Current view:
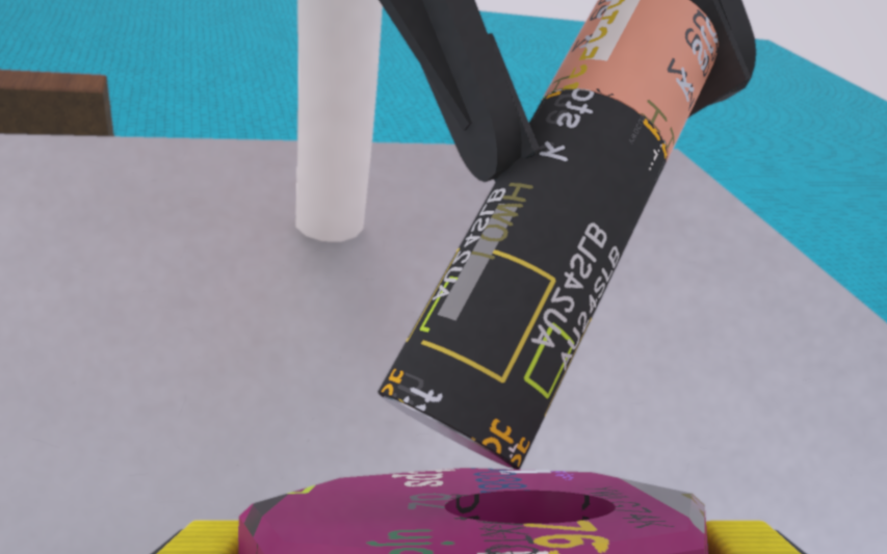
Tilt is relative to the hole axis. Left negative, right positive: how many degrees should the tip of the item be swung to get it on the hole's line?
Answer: 28°
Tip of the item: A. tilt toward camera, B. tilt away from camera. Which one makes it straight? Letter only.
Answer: B
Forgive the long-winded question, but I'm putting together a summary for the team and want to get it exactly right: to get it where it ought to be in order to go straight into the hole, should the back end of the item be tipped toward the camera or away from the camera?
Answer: Toward
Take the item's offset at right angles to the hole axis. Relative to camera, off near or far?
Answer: Near
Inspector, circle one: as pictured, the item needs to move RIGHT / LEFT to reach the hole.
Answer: Right
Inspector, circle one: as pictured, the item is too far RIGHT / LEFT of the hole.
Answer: Left
